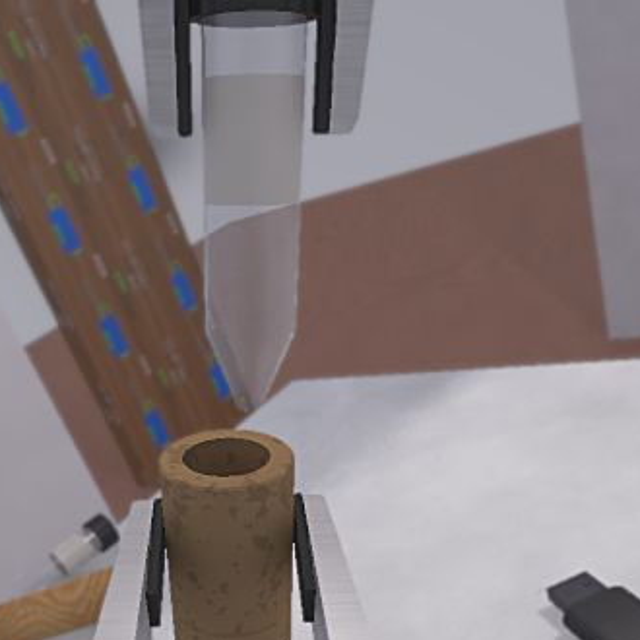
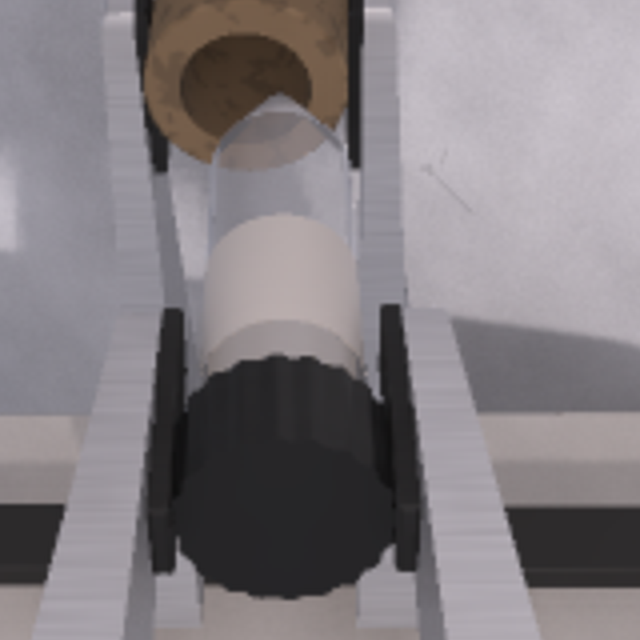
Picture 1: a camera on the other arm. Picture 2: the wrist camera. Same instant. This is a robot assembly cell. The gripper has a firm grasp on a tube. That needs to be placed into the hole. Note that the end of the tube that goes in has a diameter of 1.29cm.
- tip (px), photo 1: [249, 408]
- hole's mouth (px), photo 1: [226, 456]
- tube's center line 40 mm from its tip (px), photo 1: [253, 100]
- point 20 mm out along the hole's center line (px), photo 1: [221, 326]
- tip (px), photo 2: [279, 109]
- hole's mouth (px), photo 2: [245, 90]
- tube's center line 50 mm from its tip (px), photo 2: [283, 451]
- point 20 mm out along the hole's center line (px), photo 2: [237, 214]
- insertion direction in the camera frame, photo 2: [0.05, -0.73, 0.69]
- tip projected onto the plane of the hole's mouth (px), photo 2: [281, 70]
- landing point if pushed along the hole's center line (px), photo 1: [250, 448]

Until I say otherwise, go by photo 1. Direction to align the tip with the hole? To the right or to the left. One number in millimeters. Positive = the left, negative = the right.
3.7

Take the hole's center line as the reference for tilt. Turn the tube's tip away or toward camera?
away

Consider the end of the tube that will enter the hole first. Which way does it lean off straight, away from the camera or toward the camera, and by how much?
Toward the camera, 5.2°

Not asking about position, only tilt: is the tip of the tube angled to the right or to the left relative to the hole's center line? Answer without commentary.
left

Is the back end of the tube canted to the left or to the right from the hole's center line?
right

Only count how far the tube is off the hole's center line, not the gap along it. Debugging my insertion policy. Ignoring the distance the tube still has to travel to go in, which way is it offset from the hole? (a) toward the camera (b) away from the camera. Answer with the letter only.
b

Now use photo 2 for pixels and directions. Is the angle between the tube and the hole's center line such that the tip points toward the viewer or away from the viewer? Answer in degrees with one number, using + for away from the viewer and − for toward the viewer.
5.3

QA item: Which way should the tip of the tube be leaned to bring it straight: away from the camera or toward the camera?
The tip should be leaned 5.3° toward the camera.
